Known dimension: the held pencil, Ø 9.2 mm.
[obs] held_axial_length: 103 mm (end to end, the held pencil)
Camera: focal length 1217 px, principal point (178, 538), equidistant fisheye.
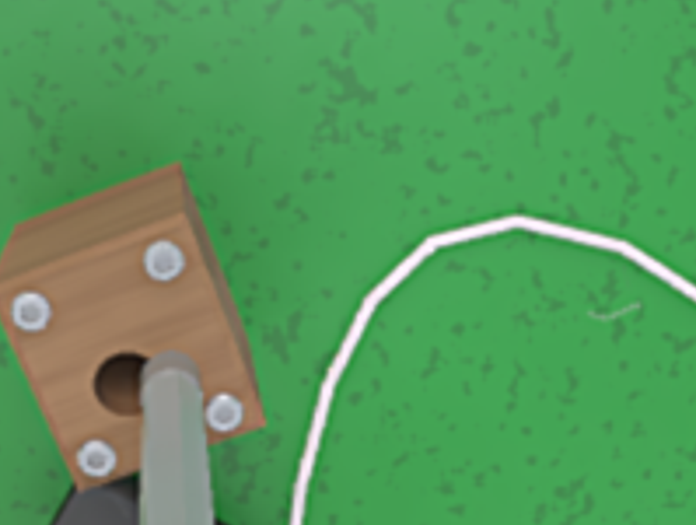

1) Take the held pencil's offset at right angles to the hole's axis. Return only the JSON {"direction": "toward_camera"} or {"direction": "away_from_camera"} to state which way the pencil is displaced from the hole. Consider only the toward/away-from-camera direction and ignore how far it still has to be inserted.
{"direction": "toward_camera"}
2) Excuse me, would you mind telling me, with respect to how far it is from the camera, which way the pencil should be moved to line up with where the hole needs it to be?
Farther from the camera
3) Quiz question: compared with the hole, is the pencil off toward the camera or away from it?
Toward it
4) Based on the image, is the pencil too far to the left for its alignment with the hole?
No
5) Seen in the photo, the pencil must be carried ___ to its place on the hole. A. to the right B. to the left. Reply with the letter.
B
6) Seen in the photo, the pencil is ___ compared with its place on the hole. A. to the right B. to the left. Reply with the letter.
A
